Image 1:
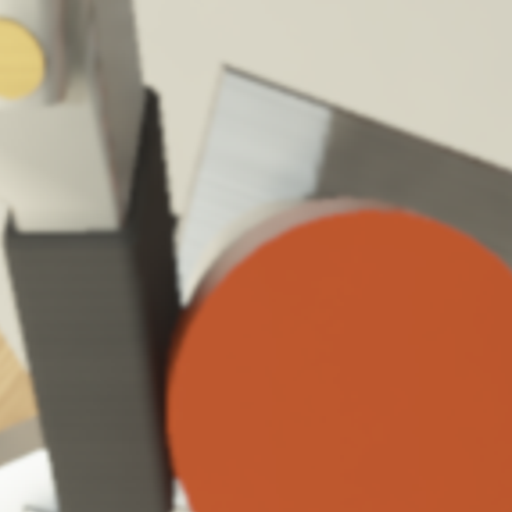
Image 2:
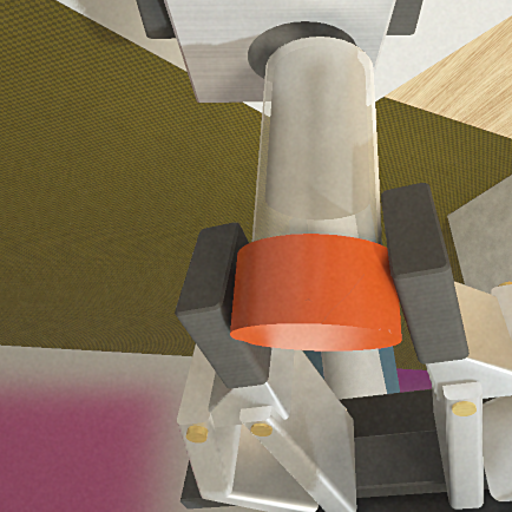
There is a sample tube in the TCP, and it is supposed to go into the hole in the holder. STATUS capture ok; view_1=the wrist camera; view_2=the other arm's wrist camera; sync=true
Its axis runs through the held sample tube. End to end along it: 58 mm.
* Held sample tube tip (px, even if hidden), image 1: [298, 321]
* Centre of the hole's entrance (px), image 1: [330, 322]
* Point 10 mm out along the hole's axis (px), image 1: [337, 325]
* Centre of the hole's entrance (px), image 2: [302, 57]
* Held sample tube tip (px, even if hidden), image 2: [319, 70]
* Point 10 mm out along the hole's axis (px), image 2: [304, 94]
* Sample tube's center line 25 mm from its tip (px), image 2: [317, 168]
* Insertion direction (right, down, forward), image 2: [-0.02, -0.91, 0.41]
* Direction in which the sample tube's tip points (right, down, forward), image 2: [0.04, -0.88, 0.47]
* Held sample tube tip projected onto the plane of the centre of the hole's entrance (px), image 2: [318, 55]
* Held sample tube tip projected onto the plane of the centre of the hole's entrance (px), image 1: [296, 319]
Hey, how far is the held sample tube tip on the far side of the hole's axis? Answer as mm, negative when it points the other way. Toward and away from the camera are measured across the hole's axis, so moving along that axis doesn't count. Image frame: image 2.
-0.6
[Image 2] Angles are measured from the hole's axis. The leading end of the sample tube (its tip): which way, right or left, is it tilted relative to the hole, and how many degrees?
Right, 3.2°
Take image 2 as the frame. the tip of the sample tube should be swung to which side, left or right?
left
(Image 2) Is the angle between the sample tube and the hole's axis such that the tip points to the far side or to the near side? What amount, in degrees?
4.6° to the far side
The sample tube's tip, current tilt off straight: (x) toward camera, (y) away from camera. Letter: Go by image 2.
y
